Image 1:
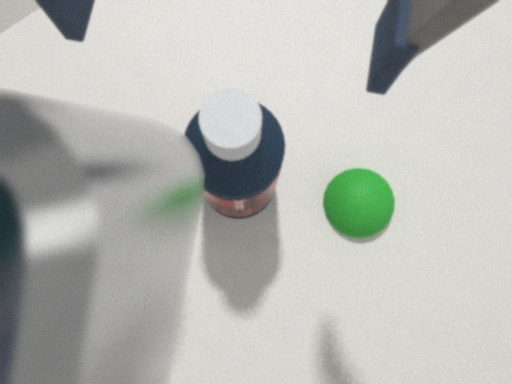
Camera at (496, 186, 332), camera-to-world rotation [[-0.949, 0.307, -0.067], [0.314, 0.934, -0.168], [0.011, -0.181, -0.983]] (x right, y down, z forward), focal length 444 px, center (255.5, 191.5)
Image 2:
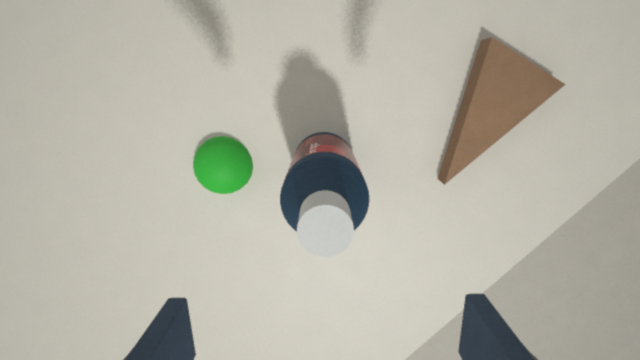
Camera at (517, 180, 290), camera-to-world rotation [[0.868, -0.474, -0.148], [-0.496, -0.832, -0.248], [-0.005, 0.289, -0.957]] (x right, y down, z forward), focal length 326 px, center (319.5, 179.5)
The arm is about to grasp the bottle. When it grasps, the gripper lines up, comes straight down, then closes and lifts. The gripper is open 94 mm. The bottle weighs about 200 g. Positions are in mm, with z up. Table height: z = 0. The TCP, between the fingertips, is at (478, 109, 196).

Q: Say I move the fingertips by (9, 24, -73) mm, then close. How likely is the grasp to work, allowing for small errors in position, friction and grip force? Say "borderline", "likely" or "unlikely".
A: borderline

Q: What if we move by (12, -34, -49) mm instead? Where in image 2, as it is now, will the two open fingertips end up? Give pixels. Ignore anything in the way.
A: (285, 295) and (468, 293)

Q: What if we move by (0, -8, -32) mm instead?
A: (229, 289) and (439, 286)
